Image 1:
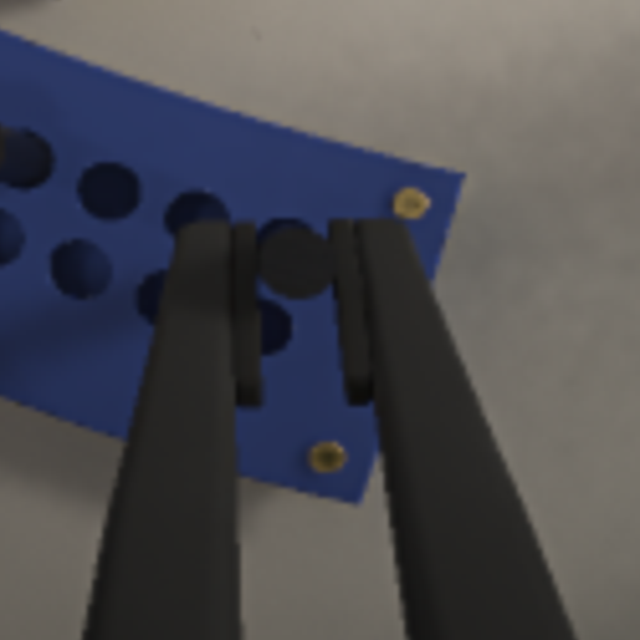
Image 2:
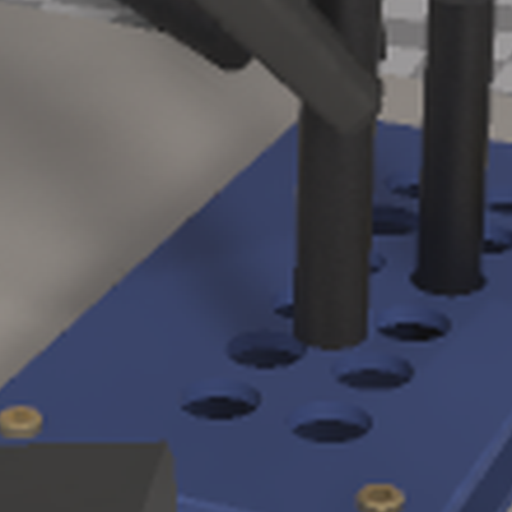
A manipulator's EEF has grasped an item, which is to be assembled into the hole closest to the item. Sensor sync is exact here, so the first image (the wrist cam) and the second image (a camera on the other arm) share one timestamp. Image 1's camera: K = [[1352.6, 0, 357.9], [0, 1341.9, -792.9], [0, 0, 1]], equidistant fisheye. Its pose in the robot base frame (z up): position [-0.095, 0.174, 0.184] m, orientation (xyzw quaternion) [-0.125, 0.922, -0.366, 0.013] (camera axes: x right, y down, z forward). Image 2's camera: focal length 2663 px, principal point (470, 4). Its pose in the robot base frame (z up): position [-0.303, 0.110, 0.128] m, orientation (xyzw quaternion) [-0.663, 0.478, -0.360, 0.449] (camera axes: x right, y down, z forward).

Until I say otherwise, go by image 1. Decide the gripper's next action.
It's lined up and straight, so guide it straight in.
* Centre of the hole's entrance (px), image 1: (286, 247)
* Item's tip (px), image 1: (288, 251)
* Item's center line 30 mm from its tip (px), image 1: (295, 260)
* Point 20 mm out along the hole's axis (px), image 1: (290, 252)
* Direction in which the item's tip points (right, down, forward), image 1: [-0.07, 0.68, 0.73]
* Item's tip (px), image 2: (330, 332)
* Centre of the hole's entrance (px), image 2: (329, 422)
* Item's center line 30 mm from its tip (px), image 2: (341, 20)
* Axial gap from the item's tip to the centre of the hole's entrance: 9.1 mm
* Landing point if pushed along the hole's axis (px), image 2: (327, 422)
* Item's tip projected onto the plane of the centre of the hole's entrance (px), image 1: (287, 249)
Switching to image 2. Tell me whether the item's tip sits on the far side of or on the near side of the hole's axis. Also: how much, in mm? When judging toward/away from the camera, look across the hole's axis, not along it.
Near side, 0.1 mm
